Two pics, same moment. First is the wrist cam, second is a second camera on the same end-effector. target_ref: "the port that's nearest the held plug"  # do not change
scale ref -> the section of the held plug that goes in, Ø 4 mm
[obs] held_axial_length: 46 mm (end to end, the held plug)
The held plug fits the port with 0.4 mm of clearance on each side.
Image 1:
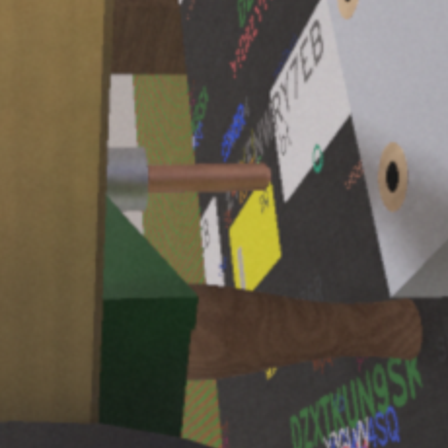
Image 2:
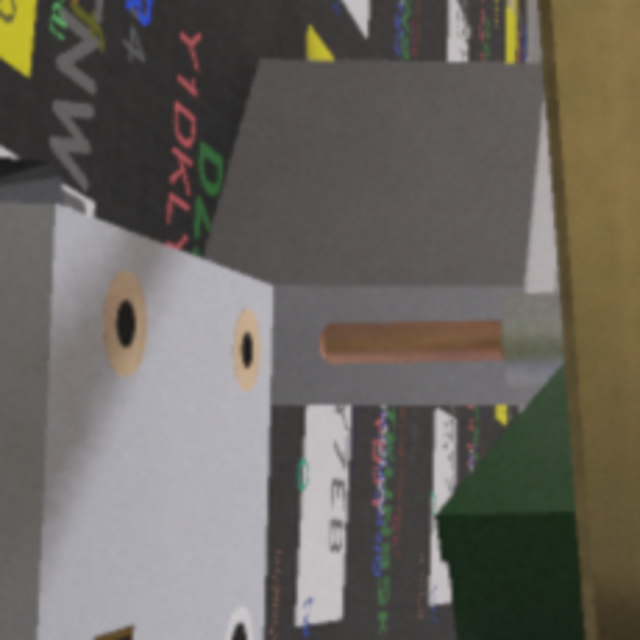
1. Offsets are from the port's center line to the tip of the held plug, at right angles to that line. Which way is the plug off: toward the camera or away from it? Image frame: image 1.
Toward the camera, 2.3 mm.
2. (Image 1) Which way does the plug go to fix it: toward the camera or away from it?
Away from the camera, 2.3 mm.
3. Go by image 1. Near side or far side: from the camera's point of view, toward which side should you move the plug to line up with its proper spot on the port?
Far side
